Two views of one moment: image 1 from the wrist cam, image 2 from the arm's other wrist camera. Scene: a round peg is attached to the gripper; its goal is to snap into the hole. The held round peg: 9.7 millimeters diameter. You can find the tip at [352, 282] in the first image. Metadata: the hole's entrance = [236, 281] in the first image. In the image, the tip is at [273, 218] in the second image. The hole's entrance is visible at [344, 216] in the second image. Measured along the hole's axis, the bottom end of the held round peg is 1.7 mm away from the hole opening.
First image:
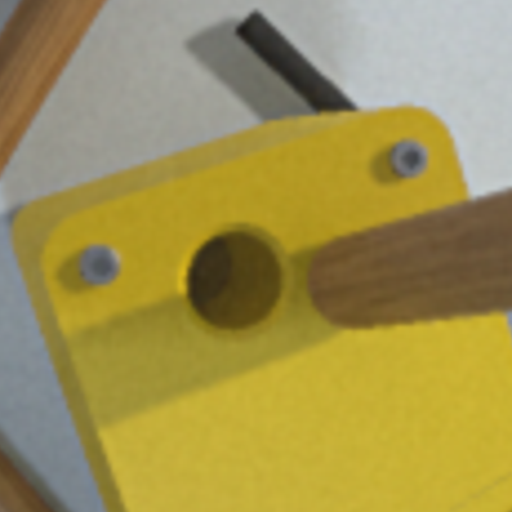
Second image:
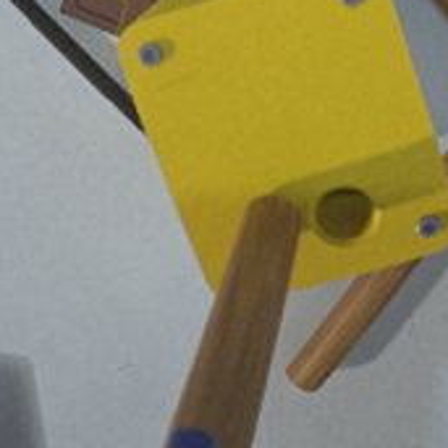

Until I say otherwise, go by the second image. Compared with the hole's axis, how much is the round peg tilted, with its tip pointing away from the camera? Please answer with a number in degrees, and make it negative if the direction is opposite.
-9

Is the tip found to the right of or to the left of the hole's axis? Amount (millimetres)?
11.6 mm left

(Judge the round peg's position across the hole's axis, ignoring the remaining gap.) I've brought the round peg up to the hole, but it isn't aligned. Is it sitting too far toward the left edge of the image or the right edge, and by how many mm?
The left edge, 11.6 mm

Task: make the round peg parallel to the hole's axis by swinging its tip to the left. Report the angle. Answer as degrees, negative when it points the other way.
+4

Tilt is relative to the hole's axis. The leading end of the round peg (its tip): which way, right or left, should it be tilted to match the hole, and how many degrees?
Left, 4°
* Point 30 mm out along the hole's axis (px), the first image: [320, 313]
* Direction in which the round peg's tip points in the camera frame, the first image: [-0.43, 0.14, 0.89]
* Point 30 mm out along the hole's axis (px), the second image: [347, 311]
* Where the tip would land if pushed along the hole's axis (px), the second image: [274, 214]
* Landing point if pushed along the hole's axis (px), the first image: [347, 281]

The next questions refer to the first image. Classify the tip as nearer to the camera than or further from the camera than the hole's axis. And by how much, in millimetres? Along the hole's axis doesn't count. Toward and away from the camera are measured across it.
11.0 mm further

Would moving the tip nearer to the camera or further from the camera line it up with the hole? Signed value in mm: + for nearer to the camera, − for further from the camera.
+11.0
